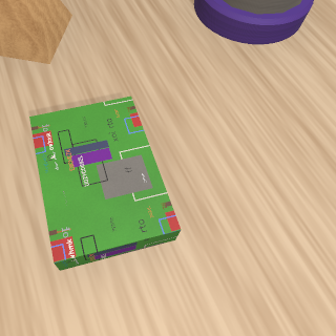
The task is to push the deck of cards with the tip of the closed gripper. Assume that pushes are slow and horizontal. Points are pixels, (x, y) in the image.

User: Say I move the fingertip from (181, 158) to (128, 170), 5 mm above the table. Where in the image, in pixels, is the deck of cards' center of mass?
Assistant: (98, 175)

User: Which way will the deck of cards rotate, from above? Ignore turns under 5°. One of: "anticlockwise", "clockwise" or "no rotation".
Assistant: no rotation
